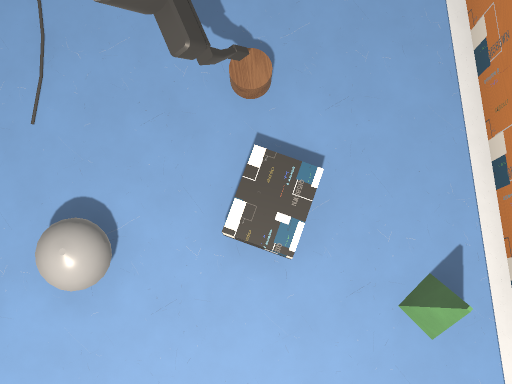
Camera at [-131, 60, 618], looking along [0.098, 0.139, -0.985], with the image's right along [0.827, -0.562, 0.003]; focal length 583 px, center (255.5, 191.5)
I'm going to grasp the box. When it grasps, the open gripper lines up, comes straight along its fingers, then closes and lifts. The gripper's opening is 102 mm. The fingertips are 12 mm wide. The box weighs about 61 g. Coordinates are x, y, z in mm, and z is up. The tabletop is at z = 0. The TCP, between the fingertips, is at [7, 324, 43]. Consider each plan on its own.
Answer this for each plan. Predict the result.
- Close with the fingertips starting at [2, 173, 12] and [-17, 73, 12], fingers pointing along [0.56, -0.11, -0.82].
It slips out as the fingers close.
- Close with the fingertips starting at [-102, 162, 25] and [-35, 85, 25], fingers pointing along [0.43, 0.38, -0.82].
It's held firmly, and lifts cleanly.
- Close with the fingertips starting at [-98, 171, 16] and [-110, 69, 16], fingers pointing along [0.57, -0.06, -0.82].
It slips out as the fingers close.
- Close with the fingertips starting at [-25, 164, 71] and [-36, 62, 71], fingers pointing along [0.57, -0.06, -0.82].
The fingers miss it, and close on air.
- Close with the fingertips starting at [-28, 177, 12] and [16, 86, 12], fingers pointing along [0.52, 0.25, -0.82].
A finger hits the box on the way in.
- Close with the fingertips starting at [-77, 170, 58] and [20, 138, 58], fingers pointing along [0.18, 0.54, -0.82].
The fingers miss it, and close on air.
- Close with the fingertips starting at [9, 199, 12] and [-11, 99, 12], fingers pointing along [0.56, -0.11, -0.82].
A finger hits the box on the way in.
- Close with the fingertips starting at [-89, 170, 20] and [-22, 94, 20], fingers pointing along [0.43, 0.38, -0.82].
It's held firmly, and lifts cleanly.
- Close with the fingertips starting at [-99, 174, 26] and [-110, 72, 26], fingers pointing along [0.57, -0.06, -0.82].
It slips out as the fingers close.
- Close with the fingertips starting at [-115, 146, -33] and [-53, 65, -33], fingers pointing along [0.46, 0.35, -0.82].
A finger hits the table on the way in.
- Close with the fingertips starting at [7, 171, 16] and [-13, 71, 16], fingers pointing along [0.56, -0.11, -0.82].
It slips out as the fingers close.
